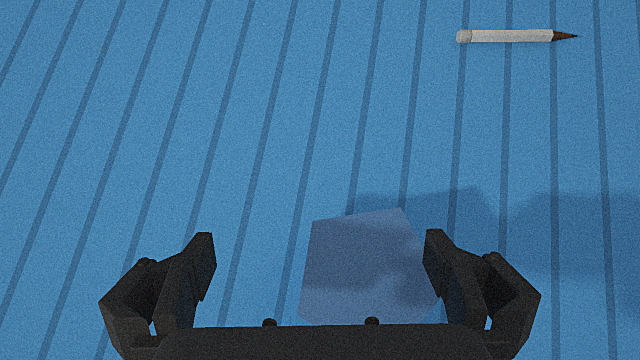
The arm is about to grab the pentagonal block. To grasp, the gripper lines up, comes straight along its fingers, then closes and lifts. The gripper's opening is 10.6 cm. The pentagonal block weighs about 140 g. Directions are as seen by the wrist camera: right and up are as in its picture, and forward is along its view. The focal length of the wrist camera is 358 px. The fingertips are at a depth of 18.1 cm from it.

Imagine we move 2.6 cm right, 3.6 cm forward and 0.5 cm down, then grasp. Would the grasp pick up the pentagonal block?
Yes
